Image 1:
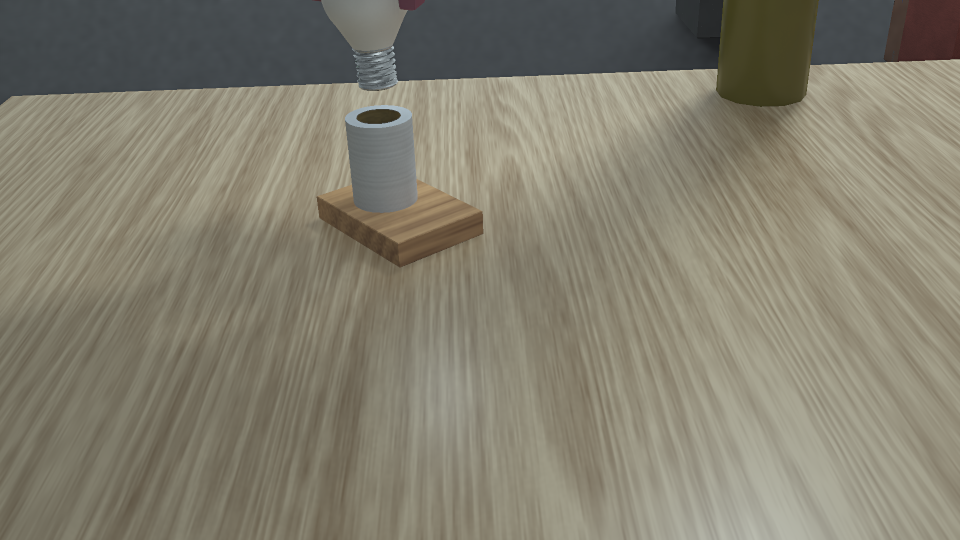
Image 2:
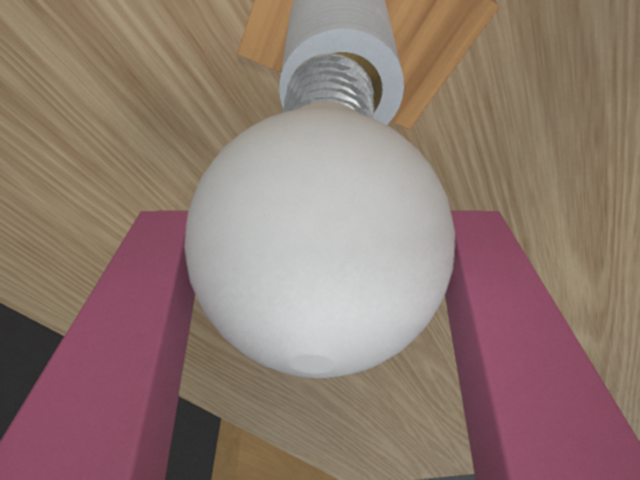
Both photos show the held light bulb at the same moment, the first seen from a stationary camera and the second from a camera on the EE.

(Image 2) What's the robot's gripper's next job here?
Tilt the held light bulb's tail end 2 degrees to the right, pivoting on its leading end. Move the held light bulb 2 mm to the right and 6 mm further from the camera. Then guide it straight in.
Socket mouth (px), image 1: (378, 116)
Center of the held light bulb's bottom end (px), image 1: (378, 84)
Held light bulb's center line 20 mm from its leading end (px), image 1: (371, 37)
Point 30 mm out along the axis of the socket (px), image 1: (372, 44)
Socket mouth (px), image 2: (341, 92)
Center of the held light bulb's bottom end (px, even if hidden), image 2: (329, 93)
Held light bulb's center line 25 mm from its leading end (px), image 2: (324, 178)
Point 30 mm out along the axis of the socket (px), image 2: (344, 180)
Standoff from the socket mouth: 11 mm
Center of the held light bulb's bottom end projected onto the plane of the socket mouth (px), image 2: (329, 66)
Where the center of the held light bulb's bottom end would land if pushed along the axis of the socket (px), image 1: (380, 110)

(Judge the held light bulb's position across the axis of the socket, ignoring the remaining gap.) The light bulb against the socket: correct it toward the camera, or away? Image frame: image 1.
toward the camera

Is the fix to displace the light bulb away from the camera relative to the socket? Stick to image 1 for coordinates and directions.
No
